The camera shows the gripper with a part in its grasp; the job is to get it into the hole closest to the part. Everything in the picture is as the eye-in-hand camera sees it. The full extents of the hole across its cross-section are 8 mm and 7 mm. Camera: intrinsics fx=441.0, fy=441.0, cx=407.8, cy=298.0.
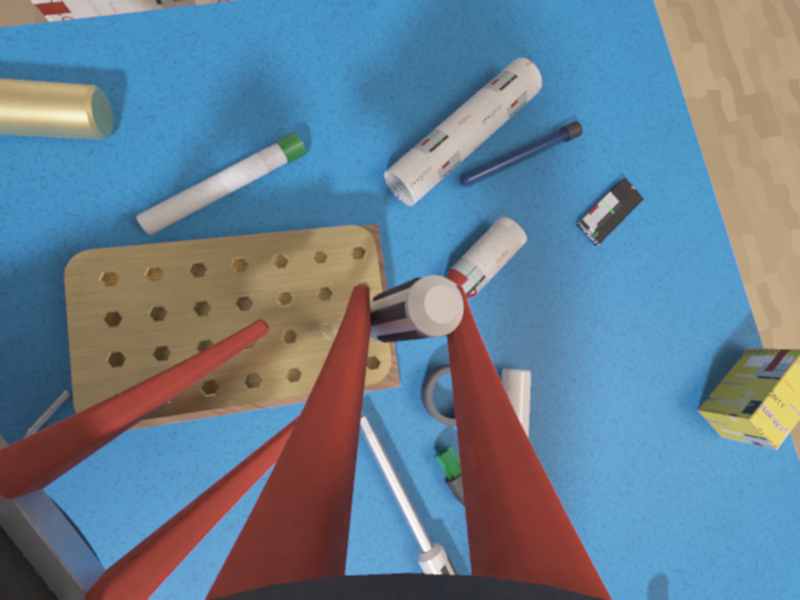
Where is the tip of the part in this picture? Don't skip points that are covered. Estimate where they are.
[328, 332]

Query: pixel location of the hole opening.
[329, 331]

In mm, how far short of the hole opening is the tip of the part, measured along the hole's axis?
Can't tell exactly from nearly end-on: probably 1 to 25 mm. A side view would settle it.

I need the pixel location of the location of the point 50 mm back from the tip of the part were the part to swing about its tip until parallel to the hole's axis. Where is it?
[326, 329]

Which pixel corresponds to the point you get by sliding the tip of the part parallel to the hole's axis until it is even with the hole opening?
[328, 333]

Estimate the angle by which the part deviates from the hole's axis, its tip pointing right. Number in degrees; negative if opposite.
-13

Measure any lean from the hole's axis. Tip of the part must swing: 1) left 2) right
2

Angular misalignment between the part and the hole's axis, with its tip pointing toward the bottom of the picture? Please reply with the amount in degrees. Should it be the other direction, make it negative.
1

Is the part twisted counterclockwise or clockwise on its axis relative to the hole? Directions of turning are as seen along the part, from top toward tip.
clockwise

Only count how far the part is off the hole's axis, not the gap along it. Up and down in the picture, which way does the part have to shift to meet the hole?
Up

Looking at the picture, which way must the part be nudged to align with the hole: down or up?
Up

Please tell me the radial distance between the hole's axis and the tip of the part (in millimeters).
1.2 mm

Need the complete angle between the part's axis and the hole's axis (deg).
13 degrees
